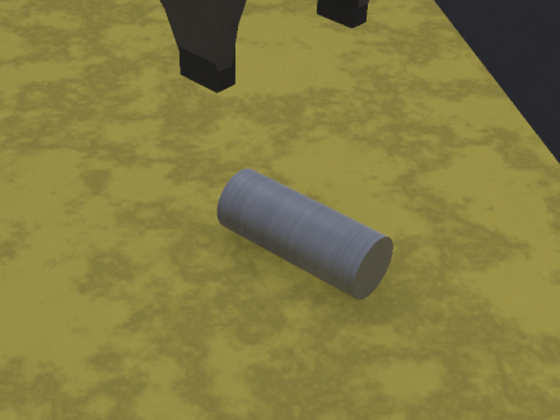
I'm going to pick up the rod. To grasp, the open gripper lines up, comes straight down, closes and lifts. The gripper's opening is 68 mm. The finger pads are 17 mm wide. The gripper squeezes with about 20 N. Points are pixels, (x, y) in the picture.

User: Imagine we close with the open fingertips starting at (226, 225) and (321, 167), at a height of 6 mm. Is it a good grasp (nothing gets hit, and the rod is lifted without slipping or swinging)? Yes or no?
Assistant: No
